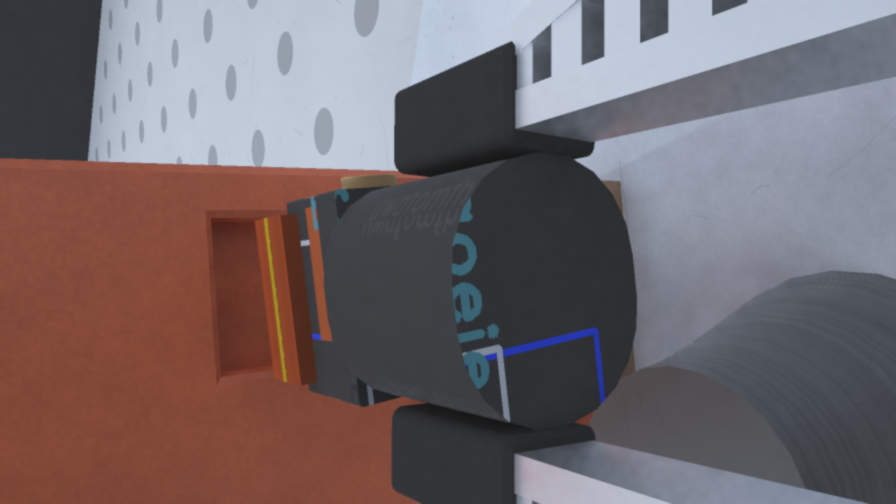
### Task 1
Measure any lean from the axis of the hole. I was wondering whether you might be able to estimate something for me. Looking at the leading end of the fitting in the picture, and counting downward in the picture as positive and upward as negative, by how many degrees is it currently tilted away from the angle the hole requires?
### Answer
-2°
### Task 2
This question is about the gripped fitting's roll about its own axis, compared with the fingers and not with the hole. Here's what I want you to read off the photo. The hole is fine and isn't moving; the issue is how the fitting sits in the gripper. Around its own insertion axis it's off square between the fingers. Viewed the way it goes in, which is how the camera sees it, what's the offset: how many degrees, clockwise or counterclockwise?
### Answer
8 degrees counterclockwise
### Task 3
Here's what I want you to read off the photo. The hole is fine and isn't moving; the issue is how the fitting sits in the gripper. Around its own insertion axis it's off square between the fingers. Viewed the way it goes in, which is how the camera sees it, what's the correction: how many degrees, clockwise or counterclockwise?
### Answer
8 degrees clockwise
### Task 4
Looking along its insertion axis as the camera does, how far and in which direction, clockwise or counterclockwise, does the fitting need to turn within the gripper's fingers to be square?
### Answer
It needs to turn 8° clockwise in the fingers.
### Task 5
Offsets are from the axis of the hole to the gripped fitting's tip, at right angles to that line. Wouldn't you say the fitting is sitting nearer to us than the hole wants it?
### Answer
No
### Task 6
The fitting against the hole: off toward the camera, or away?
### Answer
away
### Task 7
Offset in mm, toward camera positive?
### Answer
-1 mm
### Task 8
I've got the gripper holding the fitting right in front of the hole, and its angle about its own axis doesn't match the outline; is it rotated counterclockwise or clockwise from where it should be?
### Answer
It's rotated 4° counterclockwise from where it should be.
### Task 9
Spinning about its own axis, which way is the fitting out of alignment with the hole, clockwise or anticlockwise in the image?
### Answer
It's out anticlockwise.
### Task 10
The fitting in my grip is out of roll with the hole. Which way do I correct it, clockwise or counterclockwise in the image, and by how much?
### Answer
Clockwise, by 4°.
